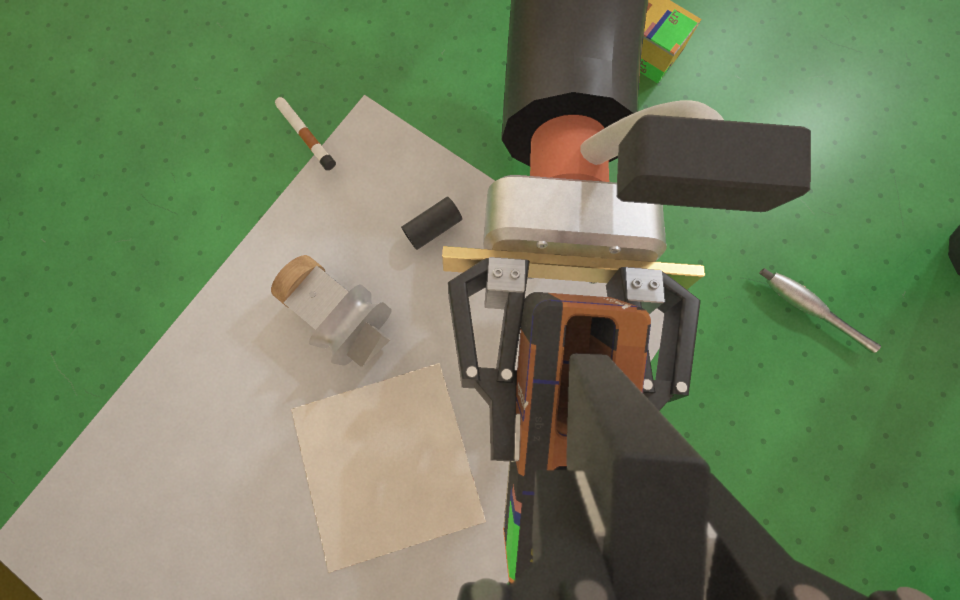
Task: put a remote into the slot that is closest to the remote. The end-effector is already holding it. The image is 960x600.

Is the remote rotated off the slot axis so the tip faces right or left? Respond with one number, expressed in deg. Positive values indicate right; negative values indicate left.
8
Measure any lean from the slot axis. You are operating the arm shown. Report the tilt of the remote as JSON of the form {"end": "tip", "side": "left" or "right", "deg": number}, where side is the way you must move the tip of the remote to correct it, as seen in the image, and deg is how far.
{"end": "tip", "side": "left", "deg": 8}
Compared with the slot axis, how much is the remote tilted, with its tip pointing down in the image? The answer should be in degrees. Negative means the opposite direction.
3
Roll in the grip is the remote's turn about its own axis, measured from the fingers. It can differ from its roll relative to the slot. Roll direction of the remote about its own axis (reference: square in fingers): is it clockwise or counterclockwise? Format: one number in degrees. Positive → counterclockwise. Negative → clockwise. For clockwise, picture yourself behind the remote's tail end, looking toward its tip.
0
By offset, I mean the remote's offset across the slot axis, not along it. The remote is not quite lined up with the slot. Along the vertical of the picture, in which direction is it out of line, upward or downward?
Downward
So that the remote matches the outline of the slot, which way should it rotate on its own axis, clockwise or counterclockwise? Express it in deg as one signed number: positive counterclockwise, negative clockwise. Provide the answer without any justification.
-3
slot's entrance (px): (586, 378)
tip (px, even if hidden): (587, 411)
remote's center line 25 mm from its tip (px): (596, 433)
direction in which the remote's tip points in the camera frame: [0.14, -0.06, 0.99]
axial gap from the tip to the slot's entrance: 3.4 mm
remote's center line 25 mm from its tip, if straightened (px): (606, 437)
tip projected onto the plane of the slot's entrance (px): (585, 408)
